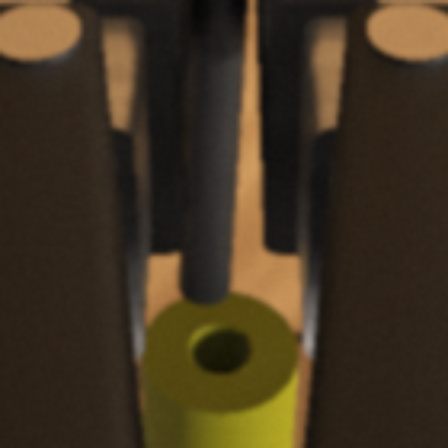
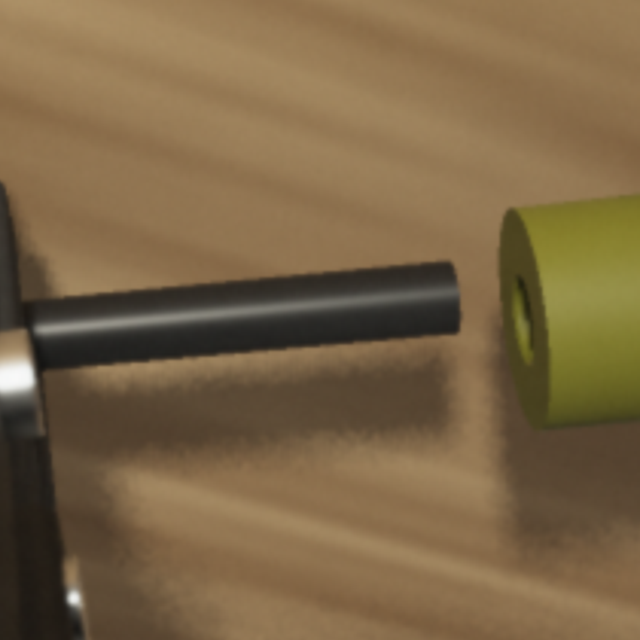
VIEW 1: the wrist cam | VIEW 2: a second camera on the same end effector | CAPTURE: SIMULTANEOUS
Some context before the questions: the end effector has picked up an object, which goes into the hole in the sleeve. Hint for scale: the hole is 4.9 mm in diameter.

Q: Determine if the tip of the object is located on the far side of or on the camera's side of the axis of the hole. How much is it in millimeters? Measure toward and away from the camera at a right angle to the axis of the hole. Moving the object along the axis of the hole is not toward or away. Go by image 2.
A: far side, 4 mm

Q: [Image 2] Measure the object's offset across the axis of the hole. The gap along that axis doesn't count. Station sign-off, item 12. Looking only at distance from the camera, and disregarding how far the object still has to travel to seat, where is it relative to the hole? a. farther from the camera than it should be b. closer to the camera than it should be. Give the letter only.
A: a

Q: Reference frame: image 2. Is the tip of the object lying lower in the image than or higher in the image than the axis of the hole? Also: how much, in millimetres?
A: higher, 2 mm

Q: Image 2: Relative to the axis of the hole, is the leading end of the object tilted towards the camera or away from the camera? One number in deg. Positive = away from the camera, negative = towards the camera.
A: +1

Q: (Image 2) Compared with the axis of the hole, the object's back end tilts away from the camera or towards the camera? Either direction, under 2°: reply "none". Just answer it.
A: none

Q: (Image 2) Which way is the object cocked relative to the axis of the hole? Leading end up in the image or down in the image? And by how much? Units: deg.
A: down, 1°
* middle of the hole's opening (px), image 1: (220, 349)
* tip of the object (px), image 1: (204, 285)
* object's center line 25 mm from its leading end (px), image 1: (217, 39)
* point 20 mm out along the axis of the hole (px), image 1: (227, 158)
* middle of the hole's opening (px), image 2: (523, 319)
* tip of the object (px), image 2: (453, 297)
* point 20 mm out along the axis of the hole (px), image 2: (173, 355)
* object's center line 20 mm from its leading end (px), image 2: (118, 327)
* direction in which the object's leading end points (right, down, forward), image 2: [0.99, -0.10, -0.13]
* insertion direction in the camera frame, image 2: [0.98, -0.11, -0.14]
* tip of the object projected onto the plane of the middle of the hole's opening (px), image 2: (507, 291)
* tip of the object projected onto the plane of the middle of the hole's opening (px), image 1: (203, 313)

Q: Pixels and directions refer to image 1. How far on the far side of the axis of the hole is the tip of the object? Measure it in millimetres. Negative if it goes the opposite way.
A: +4
